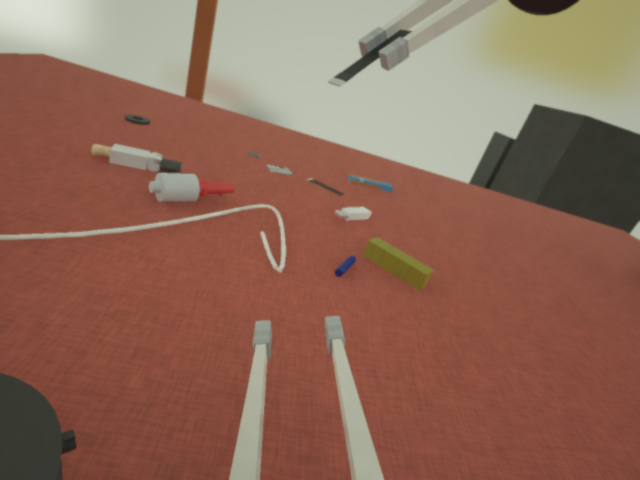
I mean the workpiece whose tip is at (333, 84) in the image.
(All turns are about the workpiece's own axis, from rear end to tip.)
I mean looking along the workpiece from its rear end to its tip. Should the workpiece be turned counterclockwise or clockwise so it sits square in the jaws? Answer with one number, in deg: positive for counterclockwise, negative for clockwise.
+11
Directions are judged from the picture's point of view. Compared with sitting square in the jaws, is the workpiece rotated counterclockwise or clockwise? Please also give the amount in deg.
11 degrees counterclockwise
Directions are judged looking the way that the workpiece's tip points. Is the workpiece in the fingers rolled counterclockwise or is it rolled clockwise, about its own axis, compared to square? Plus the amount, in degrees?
11 degrees clockwise
